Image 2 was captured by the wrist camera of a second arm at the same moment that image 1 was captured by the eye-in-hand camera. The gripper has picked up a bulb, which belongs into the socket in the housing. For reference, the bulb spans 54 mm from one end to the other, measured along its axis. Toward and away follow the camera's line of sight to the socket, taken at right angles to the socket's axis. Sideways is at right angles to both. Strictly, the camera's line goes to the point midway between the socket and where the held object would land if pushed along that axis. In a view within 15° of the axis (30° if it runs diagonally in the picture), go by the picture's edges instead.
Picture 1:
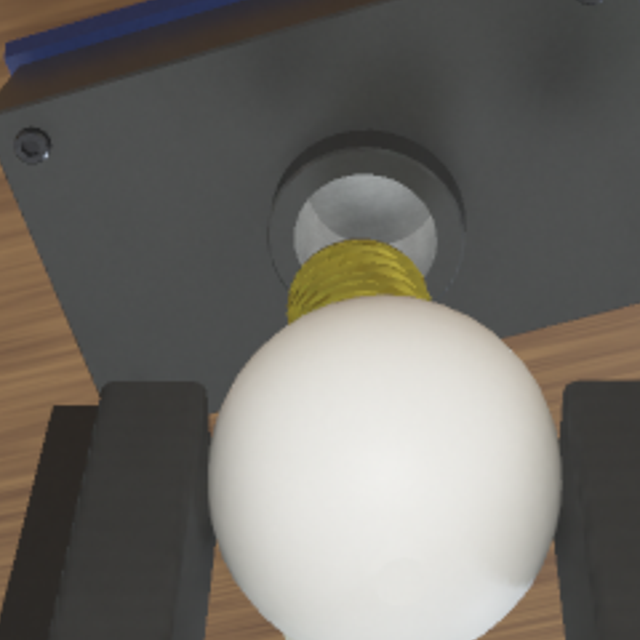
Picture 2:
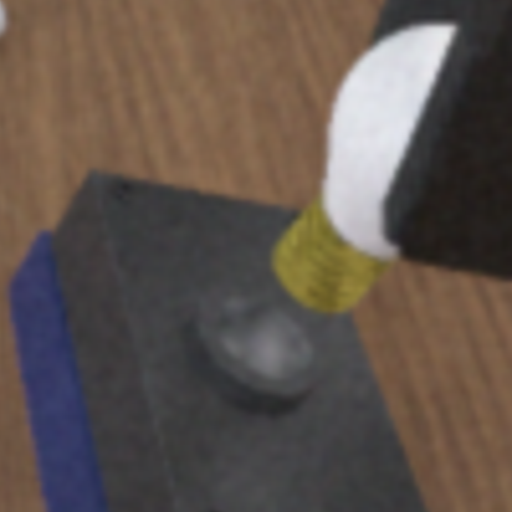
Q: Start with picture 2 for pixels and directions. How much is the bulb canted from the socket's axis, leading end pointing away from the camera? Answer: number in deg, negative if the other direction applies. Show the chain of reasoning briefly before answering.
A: Leading end at (313, 274)
20 mm back along its center line: (379, 203)
If it were straight, that would be at (374, 190)
The difference has a component of 6.9 px towards the camera
At about 3.22 px/mm, that's 6.9 / 3.22 = 2.1 mm
Its back end leans asin(2.1 / 20) = 6° that way, so its leading end points away from the camera
Answer: 6
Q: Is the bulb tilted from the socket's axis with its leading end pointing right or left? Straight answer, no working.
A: Left
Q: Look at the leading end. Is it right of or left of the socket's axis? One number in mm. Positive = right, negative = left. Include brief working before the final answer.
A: Leading end at (313, 274), socket at (263, 338)
Gap along the axis ≈ 16.8 mm
Pushed straight in, it lands at (265, 338)
Its miss has a component of 1.9 px right
Scale that way ≈ 5.7 px/mm
Offset = 1.9 / 5.7 = 0.3 mm
Answer: 0.3
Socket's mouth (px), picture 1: (365, 240)
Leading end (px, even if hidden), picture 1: (357, 300)
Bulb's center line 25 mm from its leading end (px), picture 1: (374, 408)
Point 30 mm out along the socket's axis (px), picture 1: (349, 361)
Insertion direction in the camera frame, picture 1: [0.04, -0.32, 0.95]
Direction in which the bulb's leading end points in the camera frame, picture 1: [-0.10, -0.28, 0.95]
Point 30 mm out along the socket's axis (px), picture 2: (351, 219)
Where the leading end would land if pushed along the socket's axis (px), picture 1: (365, 237)
